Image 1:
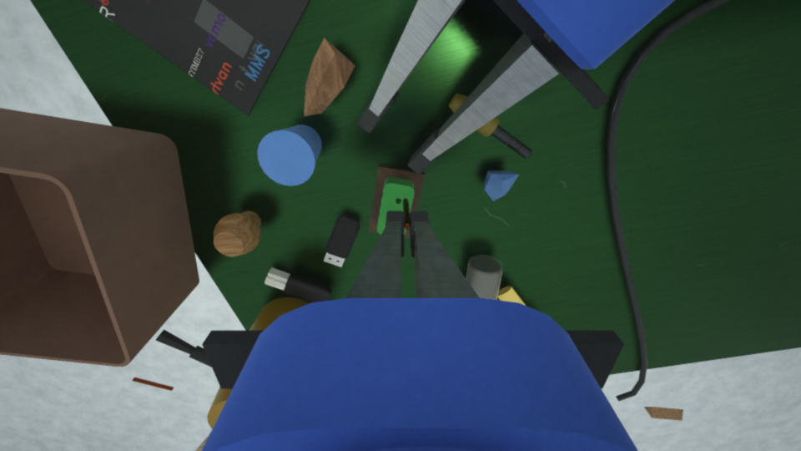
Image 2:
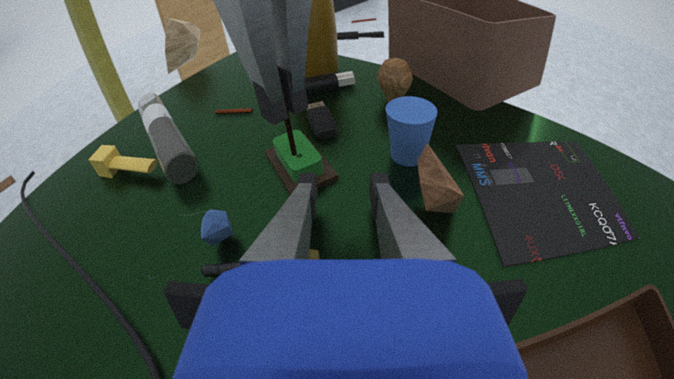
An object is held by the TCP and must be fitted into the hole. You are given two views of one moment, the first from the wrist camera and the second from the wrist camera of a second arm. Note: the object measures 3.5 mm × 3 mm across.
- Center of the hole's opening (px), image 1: (398, 201)
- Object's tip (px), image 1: (405, 200)
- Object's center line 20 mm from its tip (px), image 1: (406, 213)
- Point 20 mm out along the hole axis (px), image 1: (398, 215)
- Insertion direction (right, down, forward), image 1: [0.00, -0.48, 0.88]
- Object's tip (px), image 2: (294, 154)
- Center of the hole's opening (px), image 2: (299, 155)
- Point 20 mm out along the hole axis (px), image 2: (293, 128)
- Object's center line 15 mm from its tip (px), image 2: (290, 133)
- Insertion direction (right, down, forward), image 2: [0.09, 0.69, 0.72]
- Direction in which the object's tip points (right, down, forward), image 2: [0.07, 0.67, 0.74]
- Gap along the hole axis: 5.4 mm
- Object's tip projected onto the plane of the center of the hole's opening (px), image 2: (296, 161)
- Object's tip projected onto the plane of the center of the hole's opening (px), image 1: (405, 196)
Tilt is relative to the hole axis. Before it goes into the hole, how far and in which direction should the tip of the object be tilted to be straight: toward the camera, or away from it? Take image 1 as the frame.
2° toward the camera
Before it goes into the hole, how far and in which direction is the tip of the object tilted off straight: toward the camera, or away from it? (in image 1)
2° away from the camera
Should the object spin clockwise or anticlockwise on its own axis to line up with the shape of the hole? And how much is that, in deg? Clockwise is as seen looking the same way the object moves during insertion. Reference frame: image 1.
Can't tell exactly from this view: somewhere between 43 degrees clockwise and 5 degrees anticlockwise. A closer look or another angle would help.
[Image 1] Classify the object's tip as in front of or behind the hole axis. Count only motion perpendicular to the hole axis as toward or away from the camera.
In front
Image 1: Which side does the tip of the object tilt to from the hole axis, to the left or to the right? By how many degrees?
1 degree left
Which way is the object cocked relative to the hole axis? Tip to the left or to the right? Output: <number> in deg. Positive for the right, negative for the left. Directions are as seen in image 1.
-1
